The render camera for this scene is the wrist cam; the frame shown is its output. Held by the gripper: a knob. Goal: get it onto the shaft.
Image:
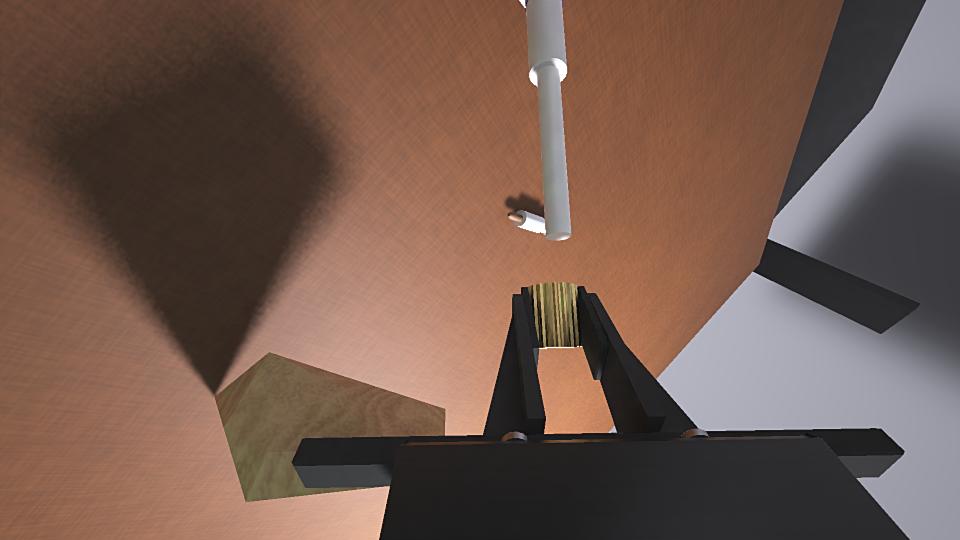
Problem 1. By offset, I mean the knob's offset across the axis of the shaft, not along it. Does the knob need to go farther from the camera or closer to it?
Closer to the camera, by 5 mm.
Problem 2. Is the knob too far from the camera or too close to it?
Too far from the camera, by 5 mm.
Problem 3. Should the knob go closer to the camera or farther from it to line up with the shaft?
Closer
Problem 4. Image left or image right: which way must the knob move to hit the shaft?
Image right
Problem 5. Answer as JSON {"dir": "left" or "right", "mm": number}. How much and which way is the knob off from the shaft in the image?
{"dir": "left", "mm": 3}
